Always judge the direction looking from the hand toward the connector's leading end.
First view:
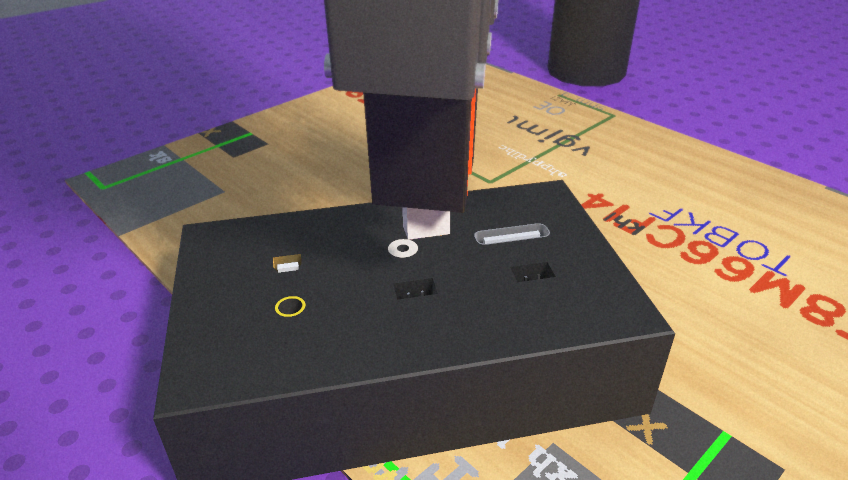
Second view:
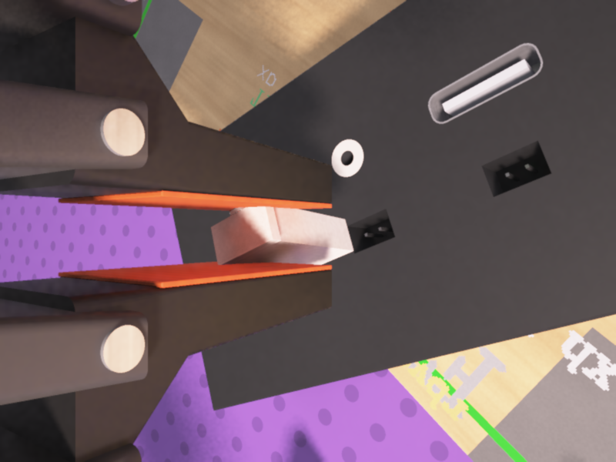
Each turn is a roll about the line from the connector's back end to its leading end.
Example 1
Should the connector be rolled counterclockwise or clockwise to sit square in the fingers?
clockwise
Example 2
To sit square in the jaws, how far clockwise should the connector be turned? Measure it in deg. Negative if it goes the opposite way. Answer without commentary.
22
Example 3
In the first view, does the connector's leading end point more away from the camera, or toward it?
away
